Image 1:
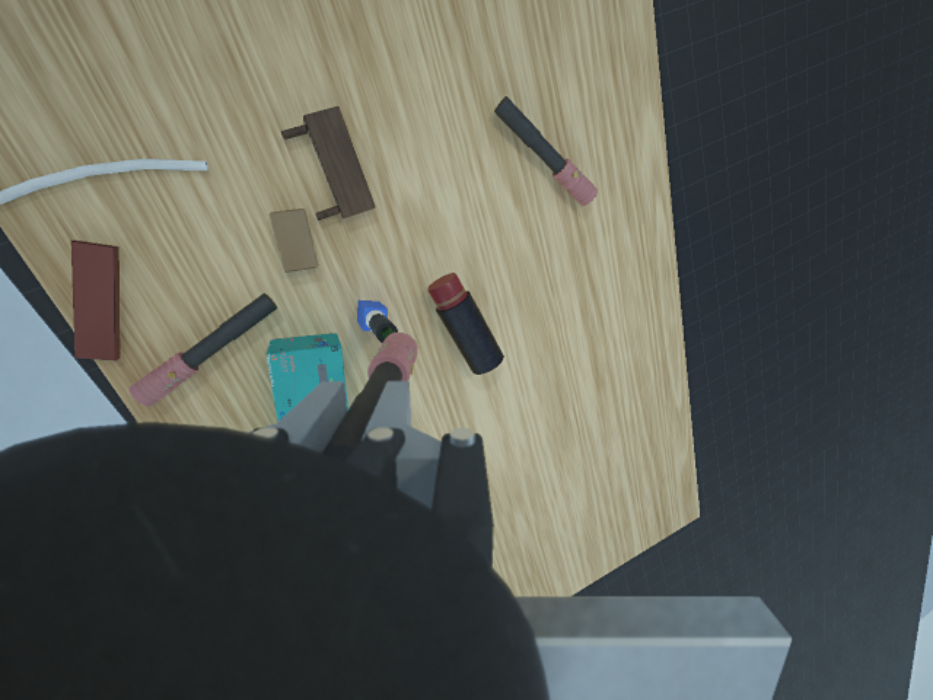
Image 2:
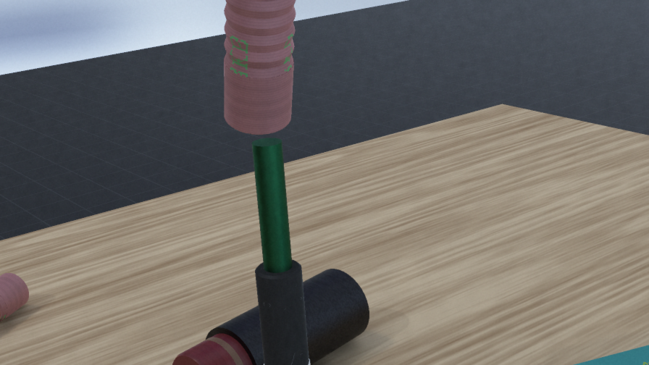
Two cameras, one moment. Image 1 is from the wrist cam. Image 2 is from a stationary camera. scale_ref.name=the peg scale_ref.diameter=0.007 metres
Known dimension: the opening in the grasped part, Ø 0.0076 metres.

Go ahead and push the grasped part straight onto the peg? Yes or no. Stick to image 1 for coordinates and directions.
No. Swing the grasped part's tail end 20° right, pivoting on its leading end. Shift the grasped part 1.6 mm right and 1.9 mm down in the image. Then slide it straight on.
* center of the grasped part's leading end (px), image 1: (400, 349)
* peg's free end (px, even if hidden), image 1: (400, 349)
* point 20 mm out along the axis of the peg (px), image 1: (411, 362)
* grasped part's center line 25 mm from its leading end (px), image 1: (390, 369)
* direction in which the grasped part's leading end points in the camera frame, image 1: [0.00, -0.31, 0.95]
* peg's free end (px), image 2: (266, 142)
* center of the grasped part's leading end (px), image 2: (257, 116)
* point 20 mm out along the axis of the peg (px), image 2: (259, 56)
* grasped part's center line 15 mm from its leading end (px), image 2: (259, 58)
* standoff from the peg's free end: 6.8 mm
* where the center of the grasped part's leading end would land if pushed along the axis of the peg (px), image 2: (260, 145)
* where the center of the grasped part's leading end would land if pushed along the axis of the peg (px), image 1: (396, 345)
